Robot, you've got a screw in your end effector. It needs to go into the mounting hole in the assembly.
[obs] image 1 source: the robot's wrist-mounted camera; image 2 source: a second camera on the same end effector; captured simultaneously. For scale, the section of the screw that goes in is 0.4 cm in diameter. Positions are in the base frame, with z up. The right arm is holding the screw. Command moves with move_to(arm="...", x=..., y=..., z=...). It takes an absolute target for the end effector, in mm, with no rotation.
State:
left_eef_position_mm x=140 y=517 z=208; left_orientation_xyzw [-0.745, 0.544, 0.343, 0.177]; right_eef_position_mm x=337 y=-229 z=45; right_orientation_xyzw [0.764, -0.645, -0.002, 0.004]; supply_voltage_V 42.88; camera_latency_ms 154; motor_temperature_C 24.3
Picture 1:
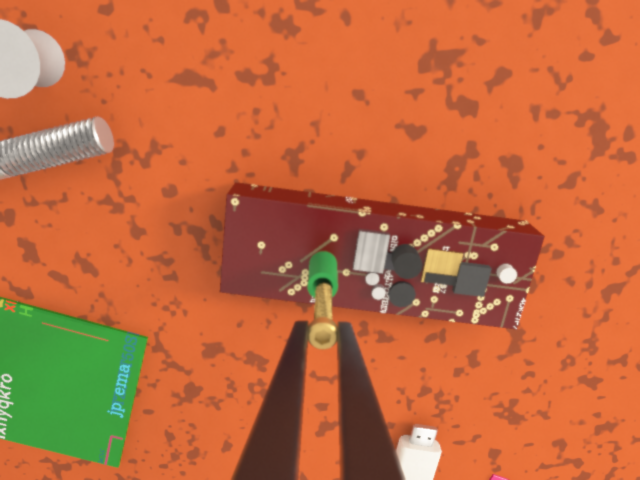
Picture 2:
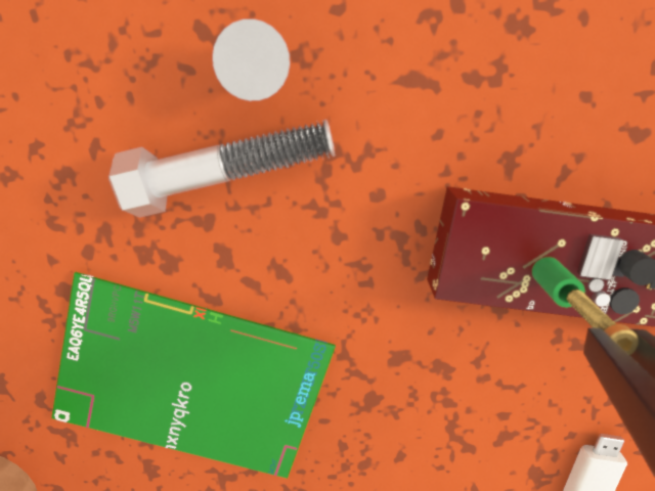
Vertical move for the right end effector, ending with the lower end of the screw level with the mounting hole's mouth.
move_to(arm="right", x=337, y=-229, z=42)

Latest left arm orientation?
[-0.745, 0.544, 0.343, 0.177]
